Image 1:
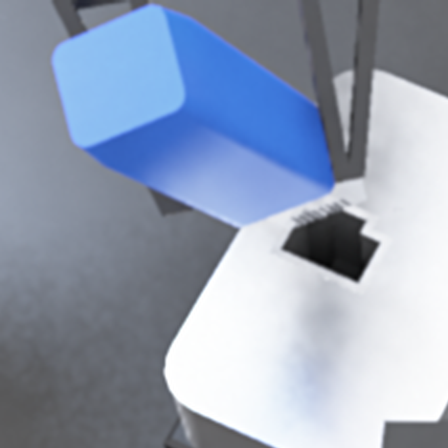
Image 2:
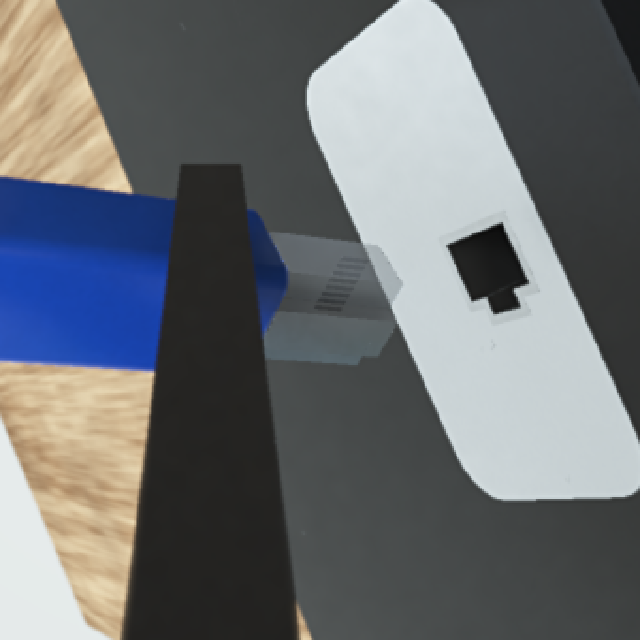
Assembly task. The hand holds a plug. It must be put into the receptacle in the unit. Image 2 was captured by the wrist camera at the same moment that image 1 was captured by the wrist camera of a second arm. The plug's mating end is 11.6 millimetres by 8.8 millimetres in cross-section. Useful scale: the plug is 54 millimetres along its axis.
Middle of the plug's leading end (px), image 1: [321, 191]
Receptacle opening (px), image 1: [331, 245]
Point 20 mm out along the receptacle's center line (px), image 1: [323, 166]
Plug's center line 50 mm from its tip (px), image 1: [136, 87]
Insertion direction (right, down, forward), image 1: [-0.01, 0.30, 0.95]
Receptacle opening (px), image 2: [486, 263]
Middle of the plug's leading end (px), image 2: [369, 305]
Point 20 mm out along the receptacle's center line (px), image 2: [341, 330]
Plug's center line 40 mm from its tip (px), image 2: [17, 270]
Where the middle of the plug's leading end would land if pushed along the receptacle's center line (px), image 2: [482, 254]
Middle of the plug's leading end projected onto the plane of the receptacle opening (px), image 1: [327, 252]
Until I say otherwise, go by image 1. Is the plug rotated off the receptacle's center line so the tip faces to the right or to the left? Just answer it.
Right
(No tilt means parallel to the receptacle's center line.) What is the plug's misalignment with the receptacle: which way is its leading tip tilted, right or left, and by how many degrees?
Right, 21 degrees
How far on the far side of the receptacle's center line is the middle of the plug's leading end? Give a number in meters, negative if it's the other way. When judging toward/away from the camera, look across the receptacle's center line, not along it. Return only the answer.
-0.0009
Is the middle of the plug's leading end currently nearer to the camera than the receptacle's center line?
Yes
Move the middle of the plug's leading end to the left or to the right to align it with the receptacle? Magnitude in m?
Right, 0.0006 m
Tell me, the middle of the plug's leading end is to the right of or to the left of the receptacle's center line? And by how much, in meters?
Left, 0.0006 m
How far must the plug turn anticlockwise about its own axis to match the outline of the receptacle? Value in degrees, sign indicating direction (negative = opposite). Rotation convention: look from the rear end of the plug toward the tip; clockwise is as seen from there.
-38
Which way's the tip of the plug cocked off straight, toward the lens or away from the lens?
Away
